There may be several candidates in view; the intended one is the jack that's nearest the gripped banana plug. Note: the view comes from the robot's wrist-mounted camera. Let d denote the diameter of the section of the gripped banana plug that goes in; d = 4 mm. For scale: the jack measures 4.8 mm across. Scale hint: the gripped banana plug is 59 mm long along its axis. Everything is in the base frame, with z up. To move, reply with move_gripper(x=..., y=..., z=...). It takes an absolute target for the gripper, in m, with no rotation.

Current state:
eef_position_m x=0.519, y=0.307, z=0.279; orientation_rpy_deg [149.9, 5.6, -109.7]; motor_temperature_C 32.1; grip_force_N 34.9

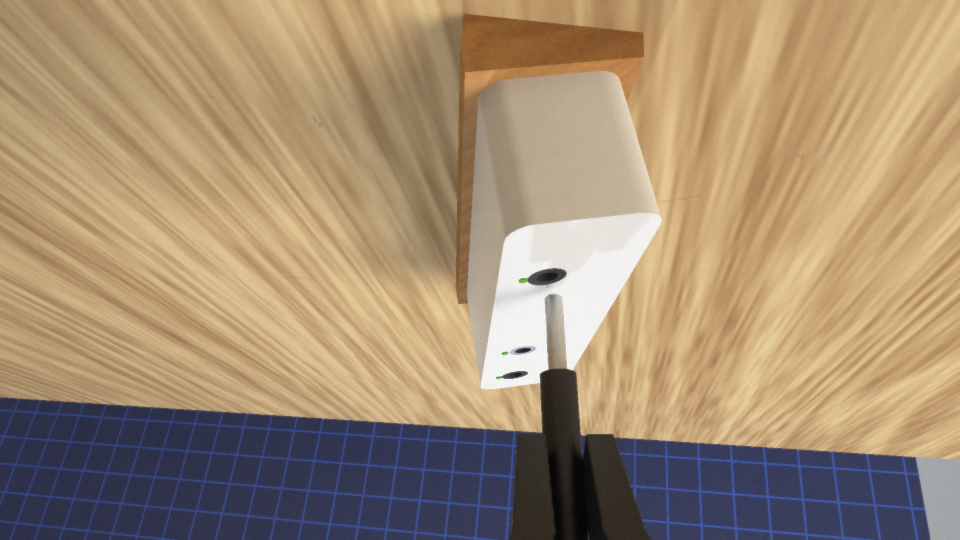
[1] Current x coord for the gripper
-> 0.519
